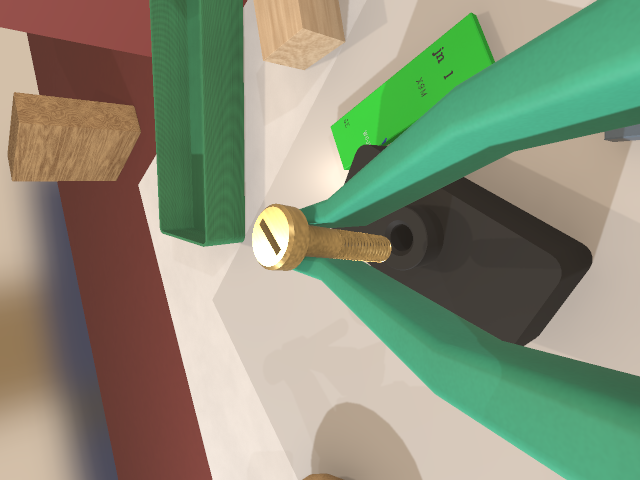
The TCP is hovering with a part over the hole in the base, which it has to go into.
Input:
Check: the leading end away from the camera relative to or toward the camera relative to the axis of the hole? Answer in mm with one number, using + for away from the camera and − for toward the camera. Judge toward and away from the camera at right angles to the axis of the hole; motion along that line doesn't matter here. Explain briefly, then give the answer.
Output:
Leading end at [381, 249], hole at [398, 238]
Gap along the axis ≈ 15.6 mm
Pushed straight in, it lands at [402, 245]
Its miss has a component of 2.4 px toward the camera
Scale that way ≈ 1.73 px/mm
Offset = 2.4 / 1.73 = 1.4 mm
So: -1.4
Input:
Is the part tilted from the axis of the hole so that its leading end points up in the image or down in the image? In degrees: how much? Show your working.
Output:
Leading end at [381, 249]
50 mm back along its center line: [295, 239]
If it were straight, that would be at [292, 264]
The difference has a component of 24.5 px up in the image
At about 2.78 px/mm, that's 24.5 / 2.78 = 8.8 mm
Its back end leans asin(8.8 / 50) = 10° that way, so its leading end points down in the image
So: down, 10 degrees
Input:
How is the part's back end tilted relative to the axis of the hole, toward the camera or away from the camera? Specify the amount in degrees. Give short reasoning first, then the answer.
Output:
Leading end at [381, 249]
50 mm back along its center line: [295, 239]
If it were straight, that would be at [292, 264]
The difference has a component of 5.1 px toward the camera
At about 1.72 px/mm, that's 5.1 / 1.72 = 3.0 mm
Its back end leans asin(3.0 / 50) = 3° that way, so its leading end points away from the camera
So: toward, 3 degrees
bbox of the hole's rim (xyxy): [387, 224, 410, 251]
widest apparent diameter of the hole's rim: 28 px
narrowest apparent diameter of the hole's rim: 22 px
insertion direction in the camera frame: [0.74, -0.10, 0.67]
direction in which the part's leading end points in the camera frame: [0.71, 0.08, 0.70]
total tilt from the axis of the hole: 11 degrees
